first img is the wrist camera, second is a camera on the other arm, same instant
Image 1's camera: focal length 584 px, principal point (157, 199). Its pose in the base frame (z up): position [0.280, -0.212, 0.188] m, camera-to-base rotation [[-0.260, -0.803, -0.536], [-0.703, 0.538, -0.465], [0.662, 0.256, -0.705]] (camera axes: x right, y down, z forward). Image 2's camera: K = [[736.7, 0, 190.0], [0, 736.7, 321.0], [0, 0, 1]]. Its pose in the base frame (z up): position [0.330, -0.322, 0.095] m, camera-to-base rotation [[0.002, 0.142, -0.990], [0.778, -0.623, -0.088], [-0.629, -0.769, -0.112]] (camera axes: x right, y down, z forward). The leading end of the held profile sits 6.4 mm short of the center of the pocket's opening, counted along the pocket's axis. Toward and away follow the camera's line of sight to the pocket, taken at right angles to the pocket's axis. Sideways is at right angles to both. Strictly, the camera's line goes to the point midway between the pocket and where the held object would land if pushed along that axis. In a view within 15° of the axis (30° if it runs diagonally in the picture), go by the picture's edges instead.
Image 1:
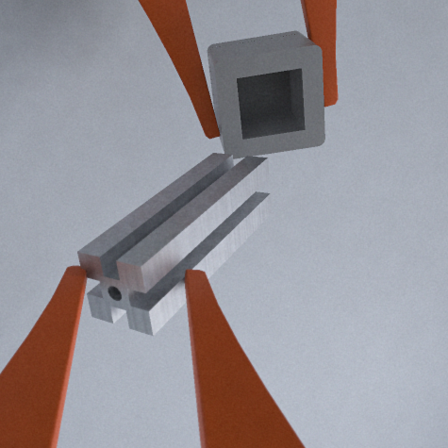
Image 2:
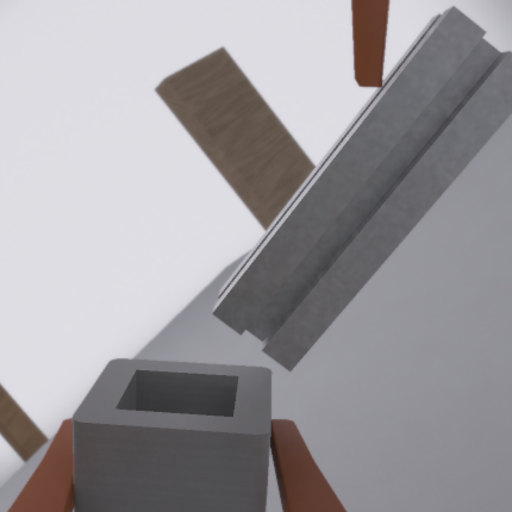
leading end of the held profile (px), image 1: (242, 182)
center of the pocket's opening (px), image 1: (271, 104)
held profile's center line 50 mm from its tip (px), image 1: (160, 254)
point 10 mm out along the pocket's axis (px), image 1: (277, 113)
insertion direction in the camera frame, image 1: [-0.01, -0.43, 0.90]
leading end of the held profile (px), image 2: (253, 328)
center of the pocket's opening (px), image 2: (180, 391)
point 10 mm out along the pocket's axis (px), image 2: (182, 341)
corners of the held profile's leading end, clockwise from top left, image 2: (220, 289), (290, 341), (290, 372), (211, 313)
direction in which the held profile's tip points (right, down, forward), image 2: [-0.58, 0.75, 0.31]
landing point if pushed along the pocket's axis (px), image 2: (252, 356)
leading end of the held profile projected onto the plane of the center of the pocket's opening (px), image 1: (239, 175)

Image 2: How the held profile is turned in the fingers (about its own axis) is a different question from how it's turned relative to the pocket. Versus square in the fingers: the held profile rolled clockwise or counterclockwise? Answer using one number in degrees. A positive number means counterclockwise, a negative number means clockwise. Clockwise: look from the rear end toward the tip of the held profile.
13

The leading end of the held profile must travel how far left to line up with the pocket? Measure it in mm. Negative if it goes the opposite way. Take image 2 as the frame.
14

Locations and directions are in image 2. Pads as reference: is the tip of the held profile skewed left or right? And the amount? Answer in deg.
left, 34°

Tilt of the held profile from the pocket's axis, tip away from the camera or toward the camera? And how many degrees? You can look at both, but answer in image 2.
away, 4°

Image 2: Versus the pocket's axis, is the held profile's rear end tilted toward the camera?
yes

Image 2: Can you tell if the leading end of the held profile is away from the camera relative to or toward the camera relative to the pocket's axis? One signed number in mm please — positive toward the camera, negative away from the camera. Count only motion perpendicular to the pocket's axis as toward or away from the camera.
-23

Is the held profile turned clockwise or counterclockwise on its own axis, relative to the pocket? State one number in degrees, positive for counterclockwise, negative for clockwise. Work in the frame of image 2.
-1

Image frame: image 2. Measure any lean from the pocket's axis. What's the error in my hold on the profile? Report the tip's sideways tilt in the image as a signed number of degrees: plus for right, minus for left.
-34°

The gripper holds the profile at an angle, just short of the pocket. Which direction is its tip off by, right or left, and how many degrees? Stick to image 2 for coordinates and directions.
Left, 34 degrees
